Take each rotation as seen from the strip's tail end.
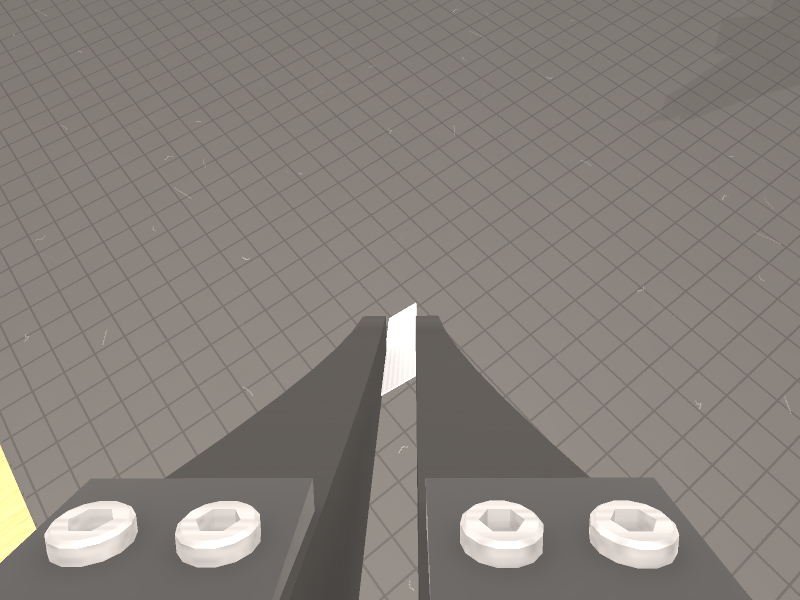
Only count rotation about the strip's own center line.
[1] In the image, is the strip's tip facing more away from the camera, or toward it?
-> Away
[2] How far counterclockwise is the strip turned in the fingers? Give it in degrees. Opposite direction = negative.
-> 31
